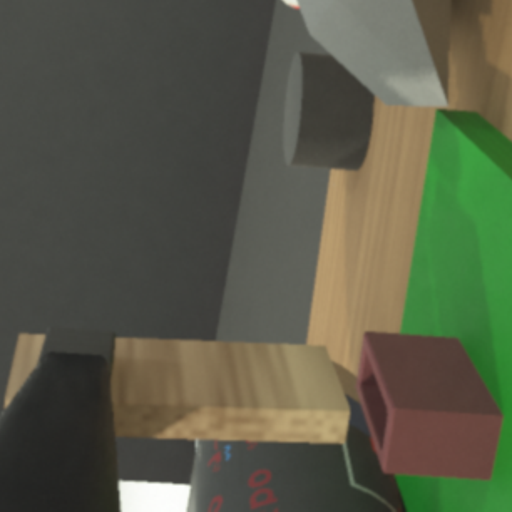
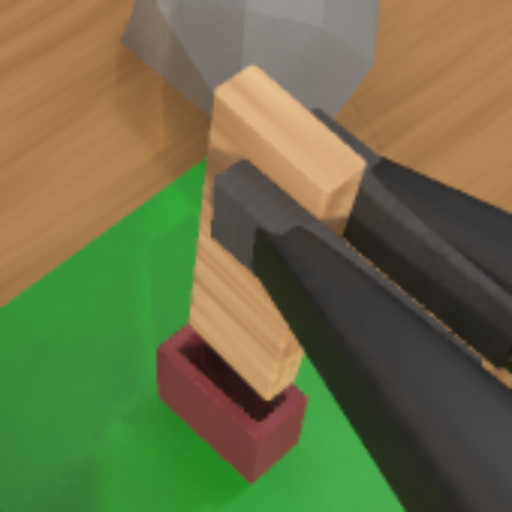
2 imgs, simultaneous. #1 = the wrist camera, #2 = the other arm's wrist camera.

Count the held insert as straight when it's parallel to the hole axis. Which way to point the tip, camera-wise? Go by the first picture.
Toward the camera.

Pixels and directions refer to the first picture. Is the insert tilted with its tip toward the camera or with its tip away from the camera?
It's tilted 3.3° with its tip away from the camera.

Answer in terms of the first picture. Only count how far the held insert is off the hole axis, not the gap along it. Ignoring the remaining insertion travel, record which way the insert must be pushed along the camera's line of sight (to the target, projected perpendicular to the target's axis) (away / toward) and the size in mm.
Away, 1 mm

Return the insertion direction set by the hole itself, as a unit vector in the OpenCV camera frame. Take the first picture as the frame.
[1.00, 0.08, 0.03]

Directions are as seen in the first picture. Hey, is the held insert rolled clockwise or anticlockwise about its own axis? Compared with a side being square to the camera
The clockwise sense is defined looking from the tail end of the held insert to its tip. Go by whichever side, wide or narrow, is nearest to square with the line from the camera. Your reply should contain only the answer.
clockwise

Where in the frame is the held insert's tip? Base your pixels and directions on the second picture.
[241, 349]

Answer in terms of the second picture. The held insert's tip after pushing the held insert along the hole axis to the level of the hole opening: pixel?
[239, 370]

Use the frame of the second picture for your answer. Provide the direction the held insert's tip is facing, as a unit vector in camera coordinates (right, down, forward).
[-0.08, 0.44, 0.90]

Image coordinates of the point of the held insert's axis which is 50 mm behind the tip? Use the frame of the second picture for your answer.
[277, 180]

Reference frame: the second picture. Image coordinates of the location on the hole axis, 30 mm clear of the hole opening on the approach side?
[239, 280]

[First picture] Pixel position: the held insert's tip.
[334, 391]

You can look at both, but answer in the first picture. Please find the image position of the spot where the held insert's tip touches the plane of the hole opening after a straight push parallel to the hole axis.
[374, 394]

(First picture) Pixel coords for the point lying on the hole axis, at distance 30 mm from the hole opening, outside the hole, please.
[219, 386]

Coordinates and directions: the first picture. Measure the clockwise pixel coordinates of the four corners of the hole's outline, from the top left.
[364, 349], [387, 412], [381, 450], [359, 383]

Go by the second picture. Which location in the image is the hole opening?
[231, 371]

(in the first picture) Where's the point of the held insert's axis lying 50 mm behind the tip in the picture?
[73, 383]

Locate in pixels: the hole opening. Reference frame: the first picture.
[372, 397]

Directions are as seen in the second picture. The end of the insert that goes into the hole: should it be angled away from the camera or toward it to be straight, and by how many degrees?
Toward the camera, 2.4°

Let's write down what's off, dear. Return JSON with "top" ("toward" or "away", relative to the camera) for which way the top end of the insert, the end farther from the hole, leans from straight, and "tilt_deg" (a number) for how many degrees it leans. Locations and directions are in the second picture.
{"top": "toward", "tilt_deg": 2.4}
